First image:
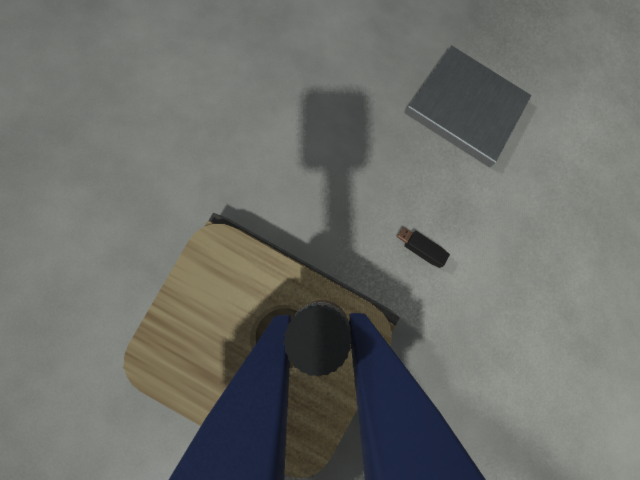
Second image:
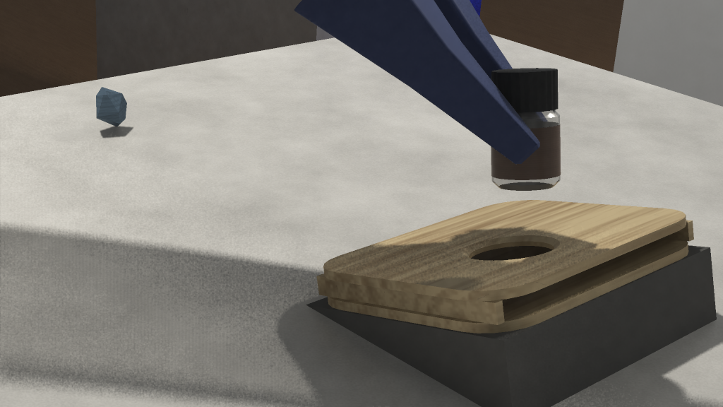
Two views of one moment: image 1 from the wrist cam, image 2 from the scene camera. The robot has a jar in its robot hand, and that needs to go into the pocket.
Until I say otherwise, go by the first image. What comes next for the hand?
Tilt the jar's tail end 3° to the right and 5° toward the bottom of the picture, pivoting on its leading end. Shift the jar 17.4 mm to the left and 10.8 mm toward the bottom of the picture. Then slide it straight in.
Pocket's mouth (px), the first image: (284, 339)
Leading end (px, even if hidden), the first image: (322, 326)
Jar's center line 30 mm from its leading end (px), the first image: (318, 338)
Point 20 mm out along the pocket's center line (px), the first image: (279, 351)
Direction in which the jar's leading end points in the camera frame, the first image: [0.05, 0.13, 0.99]
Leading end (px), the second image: (526, 186)
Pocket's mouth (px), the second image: (510, 247)
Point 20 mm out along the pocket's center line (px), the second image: (504, 188)
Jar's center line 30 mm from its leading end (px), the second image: (524, 89)
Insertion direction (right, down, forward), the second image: [0.13, 0.97, 0.19]
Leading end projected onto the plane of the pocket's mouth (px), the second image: (533, 259)
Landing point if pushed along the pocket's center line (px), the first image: (321, 316)
